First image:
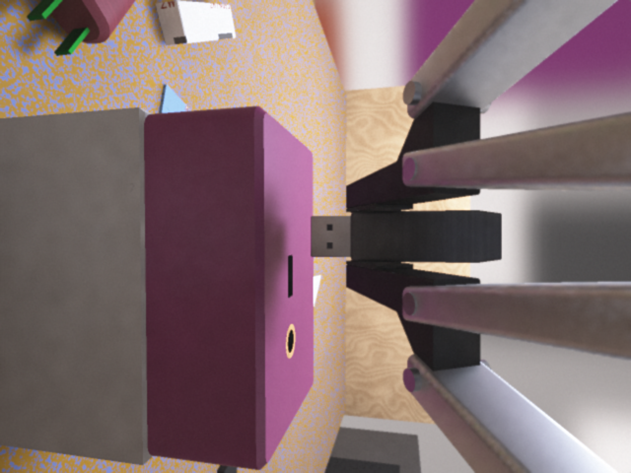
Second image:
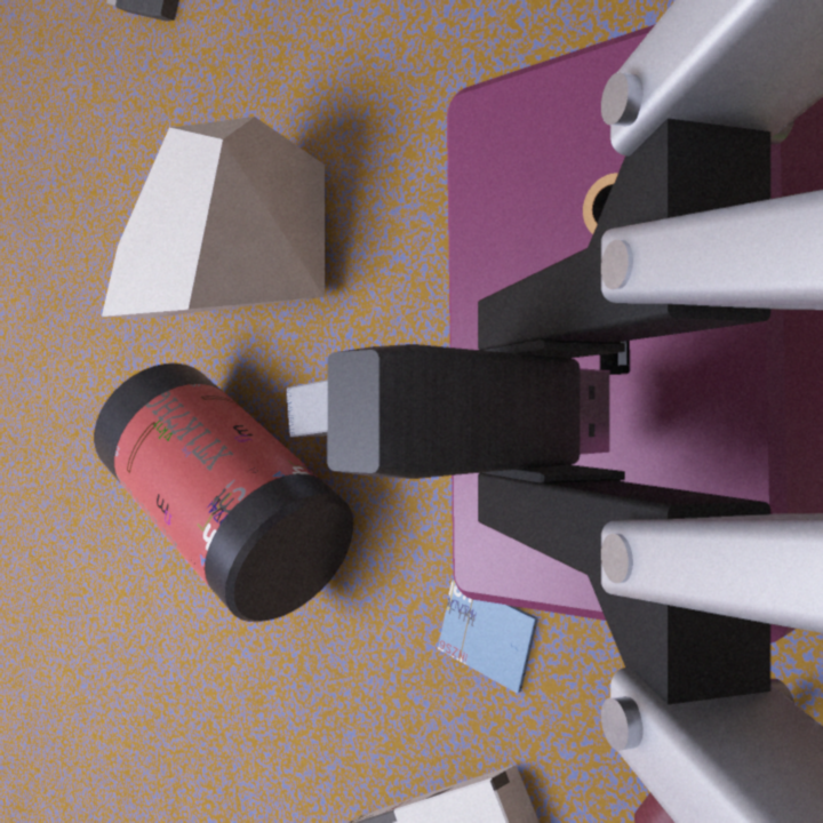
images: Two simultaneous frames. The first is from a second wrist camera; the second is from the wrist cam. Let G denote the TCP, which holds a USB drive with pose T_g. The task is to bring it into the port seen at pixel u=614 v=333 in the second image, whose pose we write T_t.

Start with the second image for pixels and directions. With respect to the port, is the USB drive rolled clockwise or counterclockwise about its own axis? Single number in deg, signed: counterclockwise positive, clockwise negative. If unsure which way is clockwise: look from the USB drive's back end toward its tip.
-1
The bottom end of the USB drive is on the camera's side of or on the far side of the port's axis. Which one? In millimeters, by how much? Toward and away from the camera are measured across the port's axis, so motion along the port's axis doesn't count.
2 mm to the camera's side
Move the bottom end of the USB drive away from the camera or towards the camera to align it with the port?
Away
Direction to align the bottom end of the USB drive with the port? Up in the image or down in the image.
Up
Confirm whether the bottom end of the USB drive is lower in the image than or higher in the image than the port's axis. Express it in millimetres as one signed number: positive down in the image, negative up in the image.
12
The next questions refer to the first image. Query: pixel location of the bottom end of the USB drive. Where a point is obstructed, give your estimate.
x=312, y=236
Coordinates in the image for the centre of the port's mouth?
x=290, y=276
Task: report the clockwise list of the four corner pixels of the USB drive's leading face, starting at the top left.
x=310, y=215, x=313, y=216, x=313, y=256, x=310, y=257
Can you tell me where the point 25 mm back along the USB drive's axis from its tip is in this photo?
x=398, y=236
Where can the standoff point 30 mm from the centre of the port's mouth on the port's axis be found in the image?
x=391, y=278
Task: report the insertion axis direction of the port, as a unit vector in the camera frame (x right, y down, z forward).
[-0.98, 0.00, 0.21]
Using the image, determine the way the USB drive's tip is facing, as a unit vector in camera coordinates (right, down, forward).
[-0.98, 0.00, 0.21]
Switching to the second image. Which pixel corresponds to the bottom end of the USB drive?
x=597, y=411
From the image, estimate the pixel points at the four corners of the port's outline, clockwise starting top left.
x=598, y=294, x=629, y=290, x=630, y=374, x=599, y=375
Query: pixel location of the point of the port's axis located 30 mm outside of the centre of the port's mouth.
x=504, y=317
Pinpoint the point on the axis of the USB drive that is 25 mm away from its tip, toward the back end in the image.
x=500, y=411
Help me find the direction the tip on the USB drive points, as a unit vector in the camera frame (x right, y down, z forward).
[0.65, 0.00, 0.76]
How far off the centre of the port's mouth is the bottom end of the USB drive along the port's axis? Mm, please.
7 mm
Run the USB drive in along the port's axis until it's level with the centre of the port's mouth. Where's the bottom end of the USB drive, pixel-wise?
x=619, y=411
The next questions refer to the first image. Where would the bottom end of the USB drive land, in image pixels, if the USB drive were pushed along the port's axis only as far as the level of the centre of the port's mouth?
x=289, y=236
